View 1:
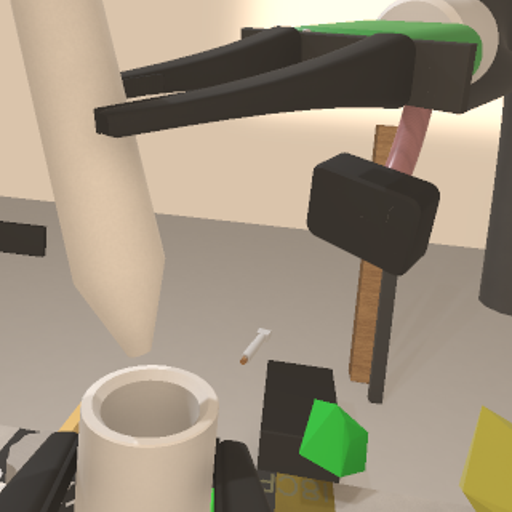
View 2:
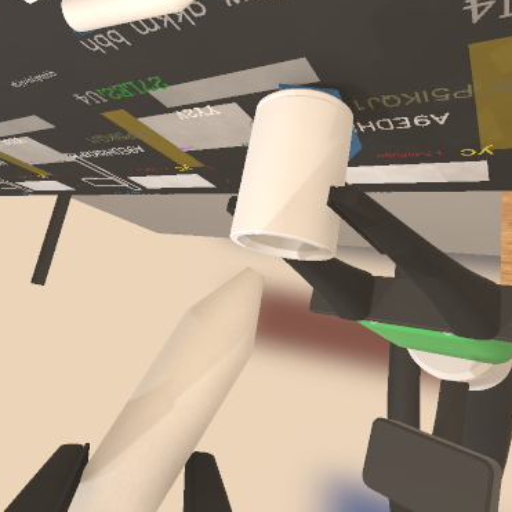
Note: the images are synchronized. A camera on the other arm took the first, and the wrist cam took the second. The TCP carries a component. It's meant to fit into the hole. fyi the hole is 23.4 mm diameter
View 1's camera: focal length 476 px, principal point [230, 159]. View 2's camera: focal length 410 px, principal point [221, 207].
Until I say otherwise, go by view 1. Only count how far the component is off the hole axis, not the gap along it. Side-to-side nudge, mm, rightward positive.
3.6 mm
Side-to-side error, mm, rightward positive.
-3.6 mm
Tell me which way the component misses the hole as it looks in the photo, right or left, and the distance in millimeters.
Left, 3.6 millimeters
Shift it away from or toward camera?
Toward
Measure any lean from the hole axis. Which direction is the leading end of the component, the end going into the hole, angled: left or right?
right
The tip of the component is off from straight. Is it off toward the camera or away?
toward
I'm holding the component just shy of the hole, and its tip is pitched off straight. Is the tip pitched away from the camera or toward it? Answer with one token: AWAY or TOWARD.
TOWARD
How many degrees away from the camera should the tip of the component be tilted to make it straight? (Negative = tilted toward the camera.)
13°
